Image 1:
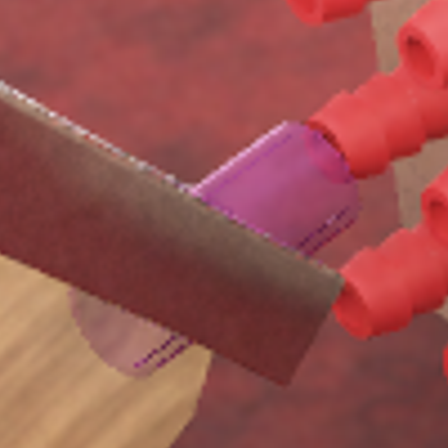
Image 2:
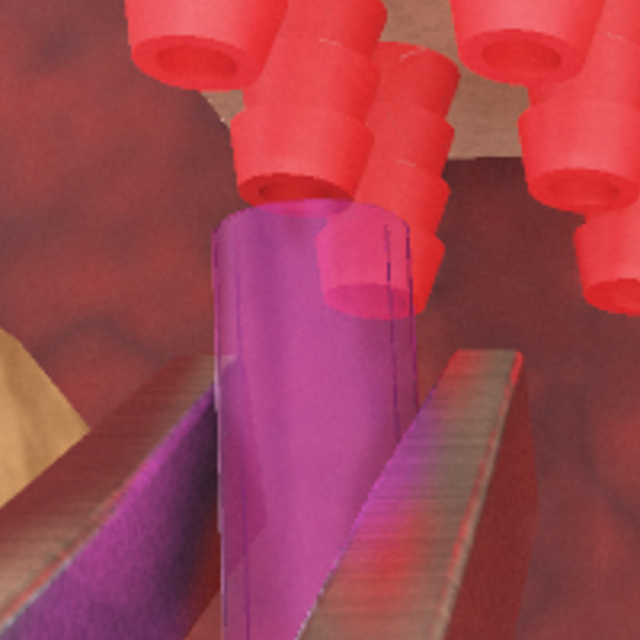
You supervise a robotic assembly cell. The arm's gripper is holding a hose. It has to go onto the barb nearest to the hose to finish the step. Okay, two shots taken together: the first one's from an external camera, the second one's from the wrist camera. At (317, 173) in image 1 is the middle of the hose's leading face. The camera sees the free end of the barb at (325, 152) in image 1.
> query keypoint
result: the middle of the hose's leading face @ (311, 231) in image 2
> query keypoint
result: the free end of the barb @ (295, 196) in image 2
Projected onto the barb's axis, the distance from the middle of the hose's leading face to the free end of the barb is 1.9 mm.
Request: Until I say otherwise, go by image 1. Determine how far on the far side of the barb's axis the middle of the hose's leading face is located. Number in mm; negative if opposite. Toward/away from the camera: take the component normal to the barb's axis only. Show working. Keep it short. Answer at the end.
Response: Image 1: leading end at (317, 173), barb at (325, 152)
Image 2: leading end at (311, 231), barb at (295, 196)
Let g be the gap along the axis, d the offset away from image 1's camera, and s the offset downward in image 1
s ≈ 1.4 mm
In image 1 it looks 1.6 mm out along the axis: 0.88 g + 0.47 d = 1.6
In image 2 it looks 1.2 mm across the axis (right is positive): -0.55 d + 0.83 s = 1.2
Solving: g = 1.9 mm, d = -0.1 mm
=> -0.1
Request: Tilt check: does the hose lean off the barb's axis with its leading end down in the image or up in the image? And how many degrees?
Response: up, 7 degrees
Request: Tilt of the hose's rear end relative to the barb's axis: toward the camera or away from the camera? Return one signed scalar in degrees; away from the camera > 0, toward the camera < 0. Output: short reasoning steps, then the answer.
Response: If it were straight, the hose would be seen about 62° from end-on
It's seen about 59° from end-on
Its rear end leans 62 - 59 = 3° toward the camera, so its leading end points away from the camera
=> -3
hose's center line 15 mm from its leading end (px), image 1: (205, 256)
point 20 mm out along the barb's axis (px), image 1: (155, 243)
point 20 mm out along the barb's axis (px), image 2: (257, 516)
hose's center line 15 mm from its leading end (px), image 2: (321, 471)
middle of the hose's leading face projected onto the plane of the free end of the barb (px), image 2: (315, 203)
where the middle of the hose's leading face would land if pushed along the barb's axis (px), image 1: (332, 165)
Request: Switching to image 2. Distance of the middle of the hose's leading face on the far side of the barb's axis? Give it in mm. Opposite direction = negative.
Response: 0.7
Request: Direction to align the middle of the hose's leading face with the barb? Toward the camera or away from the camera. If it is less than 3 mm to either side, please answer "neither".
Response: neither
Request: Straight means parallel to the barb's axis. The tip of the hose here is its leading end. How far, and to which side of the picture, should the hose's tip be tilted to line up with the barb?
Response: 8° to the right
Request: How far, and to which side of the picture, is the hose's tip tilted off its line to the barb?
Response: 8° to the left
